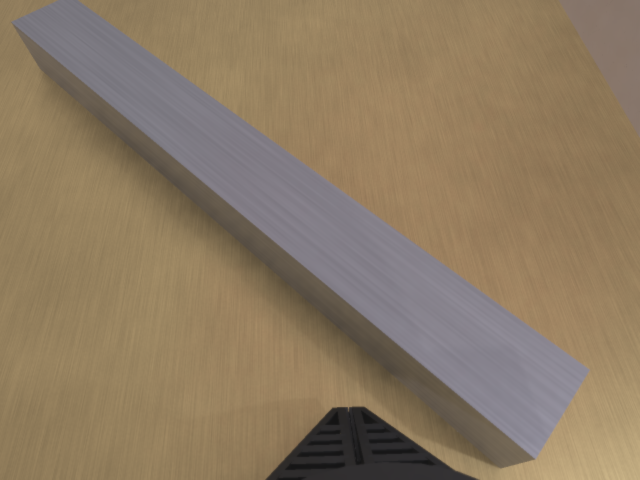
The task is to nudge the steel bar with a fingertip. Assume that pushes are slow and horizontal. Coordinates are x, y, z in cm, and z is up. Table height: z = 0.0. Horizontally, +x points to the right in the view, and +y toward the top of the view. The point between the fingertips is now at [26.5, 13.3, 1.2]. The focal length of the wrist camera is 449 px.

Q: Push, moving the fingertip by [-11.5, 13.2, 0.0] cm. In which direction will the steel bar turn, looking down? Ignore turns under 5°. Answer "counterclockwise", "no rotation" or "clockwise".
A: no rotation

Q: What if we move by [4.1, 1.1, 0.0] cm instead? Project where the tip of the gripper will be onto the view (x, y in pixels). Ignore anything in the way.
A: [478, 377]
